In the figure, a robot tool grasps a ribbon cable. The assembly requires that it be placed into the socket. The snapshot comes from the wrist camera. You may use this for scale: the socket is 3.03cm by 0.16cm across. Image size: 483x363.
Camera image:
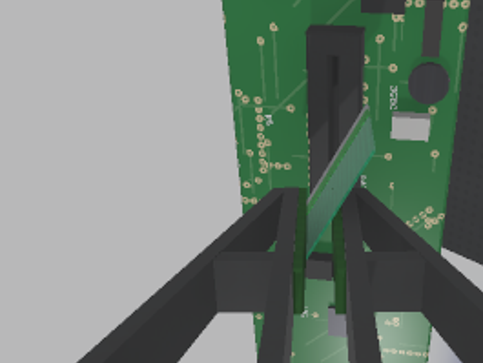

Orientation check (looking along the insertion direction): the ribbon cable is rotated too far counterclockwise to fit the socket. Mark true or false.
False
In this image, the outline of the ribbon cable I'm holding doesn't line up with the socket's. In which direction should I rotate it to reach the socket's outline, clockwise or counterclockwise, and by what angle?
Counterclockwise, 29°.
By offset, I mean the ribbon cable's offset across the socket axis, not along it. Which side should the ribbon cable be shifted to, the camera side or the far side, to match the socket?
The camera side, 4 mm.
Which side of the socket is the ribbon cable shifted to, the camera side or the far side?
The far side, 4 mm.
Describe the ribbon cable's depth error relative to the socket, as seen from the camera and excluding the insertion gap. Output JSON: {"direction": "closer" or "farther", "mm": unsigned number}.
{"direction": "farther", "mm": 4}
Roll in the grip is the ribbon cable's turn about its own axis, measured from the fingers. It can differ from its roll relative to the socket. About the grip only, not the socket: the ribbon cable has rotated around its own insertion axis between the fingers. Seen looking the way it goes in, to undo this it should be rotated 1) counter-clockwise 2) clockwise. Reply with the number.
1
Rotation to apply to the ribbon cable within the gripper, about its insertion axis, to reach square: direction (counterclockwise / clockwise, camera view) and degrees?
counterclockwise, 30°
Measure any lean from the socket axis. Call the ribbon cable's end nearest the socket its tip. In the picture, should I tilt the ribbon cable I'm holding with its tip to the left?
No
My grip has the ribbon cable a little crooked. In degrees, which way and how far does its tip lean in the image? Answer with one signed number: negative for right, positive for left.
4°
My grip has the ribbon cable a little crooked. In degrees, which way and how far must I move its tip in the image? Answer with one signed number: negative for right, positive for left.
-4°
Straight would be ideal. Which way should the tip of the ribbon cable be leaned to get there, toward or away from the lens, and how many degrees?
Toward the lens, 13°
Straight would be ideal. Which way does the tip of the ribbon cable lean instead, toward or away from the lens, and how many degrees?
Away from the lens, 13°
